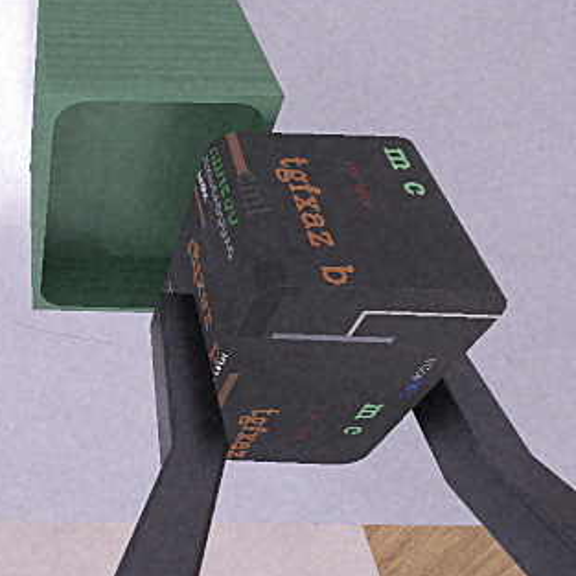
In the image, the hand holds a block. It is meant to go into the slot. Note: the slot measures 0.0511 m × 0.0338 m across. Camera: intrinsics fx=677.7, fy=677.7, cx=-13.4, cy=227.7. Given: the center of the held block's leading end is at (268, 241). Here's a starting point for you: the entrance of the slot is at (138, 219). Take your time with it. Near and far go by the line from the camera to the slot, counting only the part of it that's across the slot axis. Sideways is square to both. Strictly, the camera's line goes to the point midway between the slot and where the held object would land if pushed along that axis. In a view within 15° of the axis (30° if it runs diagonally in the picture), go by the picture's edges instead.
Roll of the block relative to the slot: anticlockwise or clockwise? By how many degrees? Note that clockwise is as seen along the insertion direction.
0°
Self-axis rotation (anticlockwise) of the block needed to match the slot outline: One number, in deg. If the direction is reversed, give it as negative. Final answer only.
0
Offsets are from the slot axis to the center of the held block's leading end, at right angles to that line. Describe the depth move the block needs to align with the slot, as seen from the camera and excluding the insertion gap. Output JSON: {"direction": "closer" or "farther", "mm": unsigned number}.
{"direction": "closer", "mm": 9.4}
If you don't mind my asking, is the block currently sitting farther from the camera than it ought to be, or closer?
farther
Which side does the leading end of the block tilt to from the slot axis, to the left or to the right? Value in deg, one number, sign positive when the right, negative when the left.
1
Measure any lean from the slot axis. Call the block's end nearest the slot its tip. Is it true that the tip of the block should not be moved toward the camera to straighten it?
Yes
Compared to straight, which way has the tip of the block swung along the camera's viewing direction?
Toward the camera
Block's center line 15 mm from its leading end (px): (290, 309)
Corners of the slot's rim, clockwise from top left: (55, 100), (273, 103), (201, 309), (39, 305)
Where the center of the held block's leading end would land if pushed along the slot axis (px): (262, 225)
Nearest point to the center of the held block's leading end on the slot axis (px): (141, 235)
